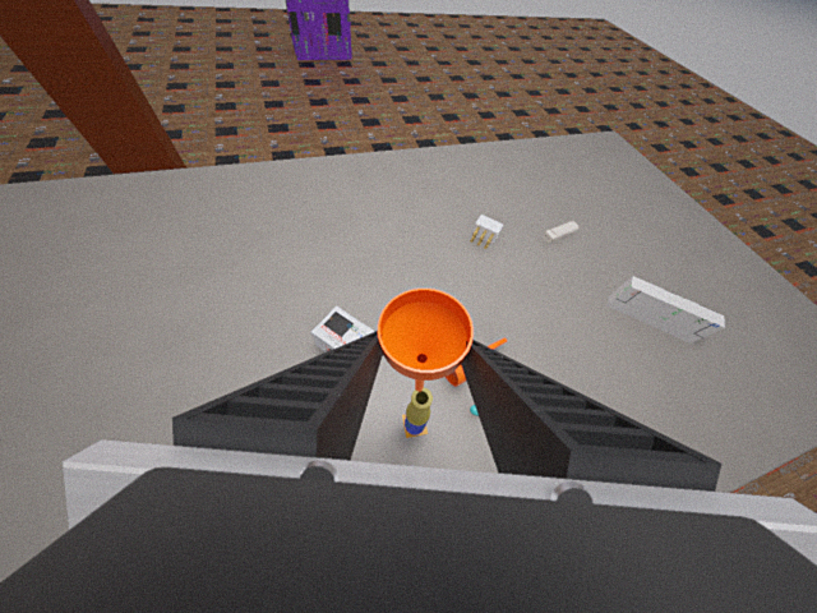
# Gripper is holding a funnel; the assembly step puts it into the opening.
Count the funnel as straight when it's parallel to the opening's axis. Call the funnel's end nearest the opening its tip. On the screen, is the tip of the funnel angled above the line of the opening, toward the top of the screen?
No
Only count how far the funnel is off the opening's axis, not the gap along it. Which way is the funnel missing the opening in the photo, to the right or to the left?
It's missing it to the left.
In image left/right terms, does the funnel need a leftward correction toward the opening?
No
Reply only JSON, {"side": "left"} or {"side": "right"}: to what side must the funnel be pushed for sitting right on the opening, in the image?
{"side": "right"}
